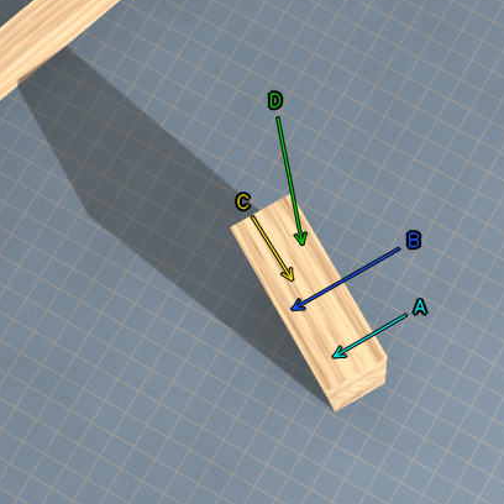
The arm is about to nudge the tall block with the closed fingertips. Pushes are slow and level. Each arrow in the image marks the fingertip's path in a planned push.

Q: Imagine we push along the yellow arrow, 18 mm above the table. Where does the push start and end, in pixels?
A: From [252, 216] to [291, 279]

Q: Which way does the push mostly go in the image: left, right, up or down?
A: down

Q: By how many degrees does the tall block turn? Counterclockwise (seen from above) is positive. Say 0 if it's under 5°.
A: 0
